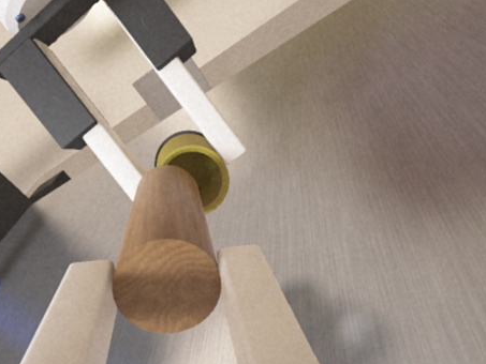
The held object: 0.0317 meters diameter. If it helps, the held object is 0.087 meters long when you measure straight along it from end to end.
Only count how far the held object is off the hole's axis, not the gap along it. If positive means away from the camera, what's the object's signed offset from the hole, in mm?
+1.8 mm
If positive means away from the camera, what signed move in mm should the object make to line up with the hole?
-1.8 mm
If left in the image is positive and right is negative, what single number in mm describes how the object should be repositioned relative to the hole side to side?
-13.5 mm
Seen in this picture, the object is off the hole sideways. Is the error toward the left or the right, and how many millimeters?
Toward the left, 13.5 mm
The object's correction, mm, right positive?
13.5 mm
